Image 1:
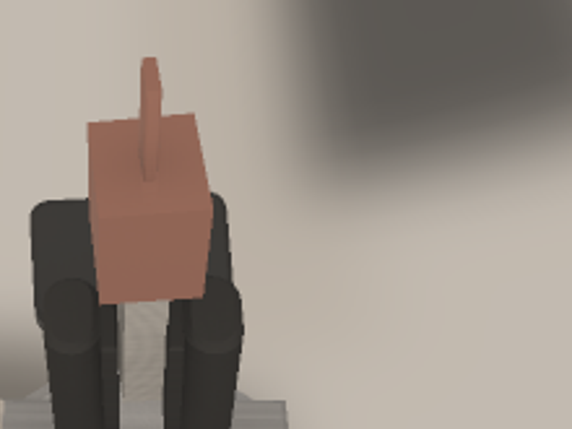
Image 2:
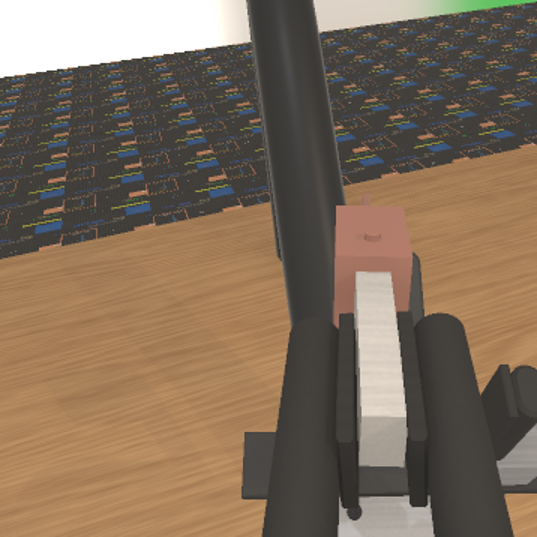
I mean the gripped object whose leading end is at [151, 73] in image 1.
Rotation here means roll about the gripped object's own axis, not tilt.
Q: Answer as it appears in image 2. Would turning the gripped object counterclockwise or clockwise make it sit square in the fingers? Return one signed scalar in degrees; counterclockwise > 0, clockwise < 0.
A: 5
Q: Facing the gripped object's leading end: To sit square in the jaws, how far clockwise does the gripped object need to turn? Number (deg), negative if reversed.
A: 5
